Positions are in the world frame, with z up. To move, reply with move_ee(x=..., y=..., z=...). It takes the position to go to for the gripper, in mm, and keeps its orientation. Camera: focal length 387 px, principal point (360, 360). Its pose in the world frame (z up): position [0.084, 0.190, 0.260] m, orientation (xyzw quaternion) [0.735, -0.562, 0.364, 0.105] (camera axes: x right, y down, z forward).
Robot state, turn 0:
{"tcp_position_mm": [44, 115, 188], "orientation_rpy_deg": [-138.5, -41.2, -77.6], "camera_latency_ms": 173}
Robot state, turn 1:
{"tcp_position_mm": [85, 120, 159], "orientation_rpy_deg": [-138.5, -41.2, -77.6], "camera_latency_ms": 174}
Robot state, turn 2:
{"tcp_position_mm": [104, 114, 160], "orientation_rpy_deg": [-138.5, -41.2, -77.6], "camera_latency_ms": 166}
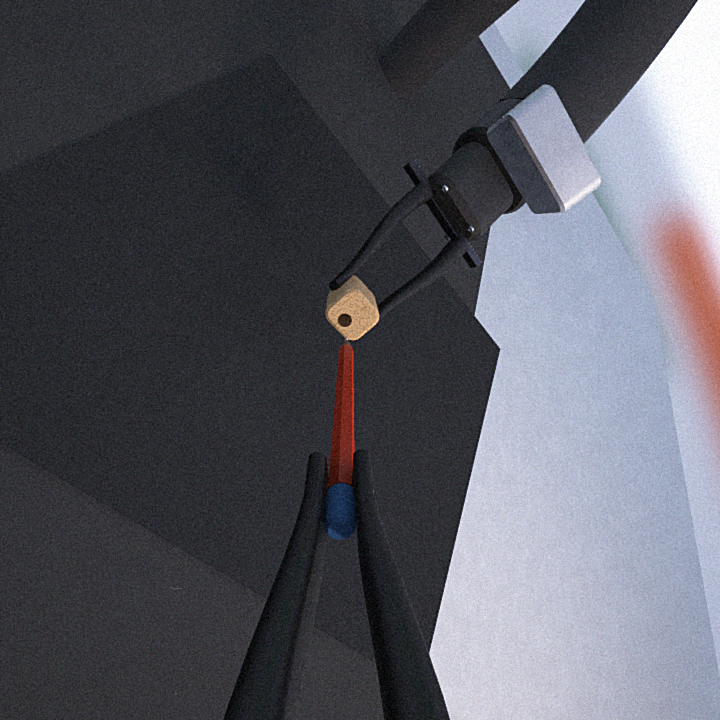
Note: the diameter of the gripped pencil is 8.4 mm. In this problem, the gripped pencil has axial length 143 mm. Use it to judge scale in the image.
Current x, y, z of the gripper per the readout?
[104, 114, 160]
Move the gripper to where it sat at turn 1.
move_ee(x=85, y=120, z=159)
